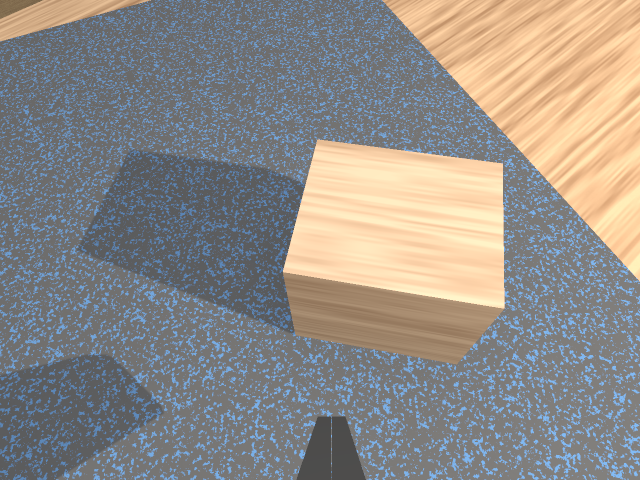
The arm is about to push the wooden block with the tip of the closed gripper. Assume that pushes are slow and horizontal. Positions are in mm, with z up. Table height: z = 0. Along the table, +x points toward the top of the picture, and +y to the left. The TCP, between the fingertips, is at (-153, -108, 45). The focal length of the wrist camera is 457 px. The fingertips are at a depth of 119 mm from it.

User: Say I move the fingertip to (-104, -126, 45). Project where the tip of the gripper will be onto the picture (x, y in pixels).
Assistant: (385, 270)

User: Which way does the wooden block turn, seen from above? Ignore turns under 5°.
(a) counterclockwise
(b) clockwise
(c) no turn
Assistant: c
